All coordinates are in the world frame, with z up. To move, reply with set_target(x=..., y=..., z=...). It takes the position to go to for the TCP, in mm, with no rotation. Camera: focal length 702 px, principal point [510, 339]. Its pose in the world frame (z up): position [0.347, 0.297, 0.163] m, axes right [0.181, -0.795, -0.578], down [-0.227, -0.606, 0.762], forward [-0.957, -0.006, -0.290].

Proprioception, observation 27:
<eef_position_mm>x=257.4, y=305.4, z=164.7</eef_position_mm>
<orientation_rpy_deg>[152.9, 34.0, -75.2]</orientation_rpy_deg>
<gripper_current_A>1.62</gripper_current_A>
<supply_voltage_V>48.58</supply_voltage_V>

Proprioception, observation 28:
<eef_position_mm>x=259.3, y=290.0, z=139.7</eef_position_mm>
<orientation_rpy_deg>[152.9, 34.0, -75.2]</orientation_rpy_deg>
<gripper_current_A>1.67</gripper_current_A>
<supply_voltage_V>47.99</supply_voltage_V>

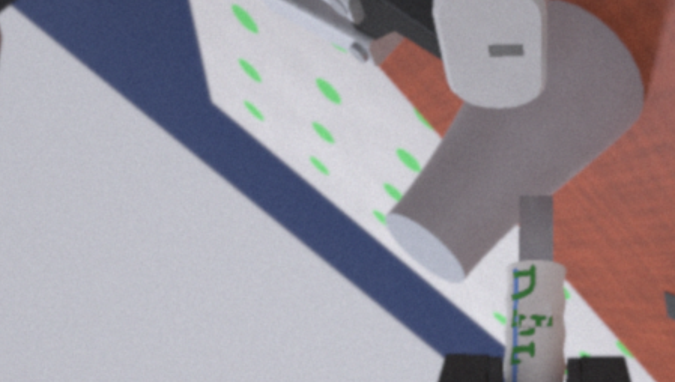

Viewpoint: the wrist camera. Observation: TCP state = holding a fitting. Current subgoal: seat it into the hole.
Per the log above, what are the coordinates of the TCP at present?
x=259.3, y=290.0, z=139.7
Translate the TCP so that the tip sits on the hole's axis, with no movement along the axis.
set_target(x=255.7, y=293.3, z=142.0)
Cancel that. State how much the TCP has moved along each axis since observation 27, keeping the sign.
x=1.9, y=-15.4, z=-25.0
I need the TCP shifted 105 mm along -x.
set_target(x=154.3, y=290.0, z=139.7)
